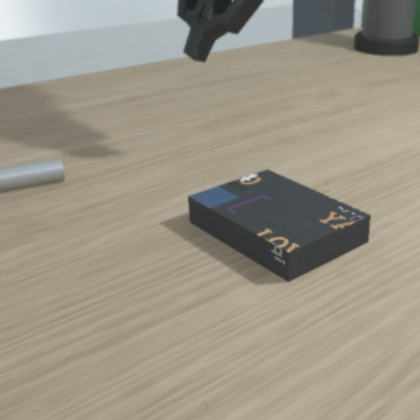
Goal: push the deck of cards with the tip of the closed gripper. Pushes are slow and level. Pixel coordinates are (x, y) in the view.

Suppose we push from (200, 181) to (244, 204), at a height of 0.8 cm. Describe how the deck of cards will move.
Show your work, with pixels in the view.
In the view, it goes mostly right.
The center of mass is at (276, 218).
The push's line passes through the center of mass.
Pushing right, through the center of mass, slides it with almost no turn.
Answer: It slides along with almost no turn.
